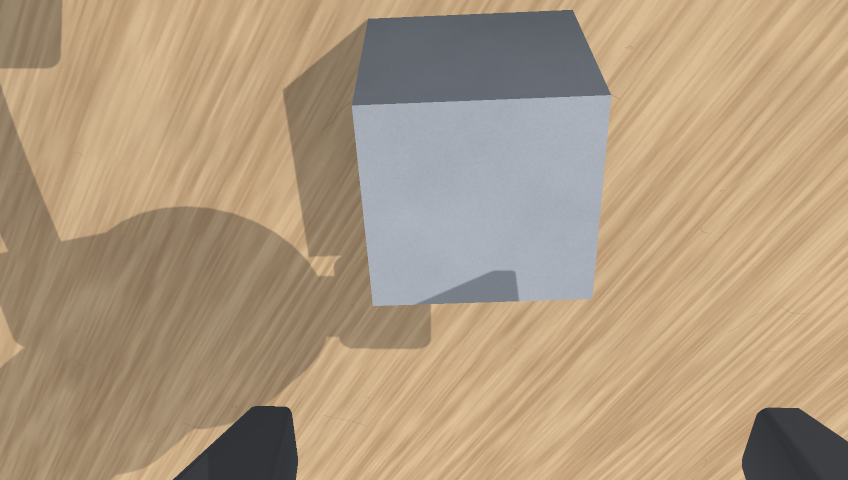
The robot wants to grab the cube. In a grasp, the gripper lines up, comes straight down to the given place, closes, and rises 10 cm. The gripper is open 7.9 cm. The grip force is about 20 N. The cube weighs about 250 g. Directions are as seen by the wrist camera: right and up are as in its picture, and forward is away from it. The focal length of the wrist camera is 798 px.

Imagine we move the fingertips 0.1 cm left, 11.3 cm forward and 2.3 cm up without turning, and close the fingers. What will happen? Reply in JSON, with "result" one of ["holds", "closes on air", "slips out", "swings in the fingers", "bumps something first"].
{"result": "holds"}

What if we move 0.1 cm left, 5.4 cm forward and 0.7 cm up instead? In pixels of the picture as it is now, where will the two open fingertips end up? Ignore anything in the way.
(325, 352) and (653, 353)

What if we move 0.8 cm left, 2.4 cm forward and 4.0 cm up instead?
(273, 209) and (659, 210)
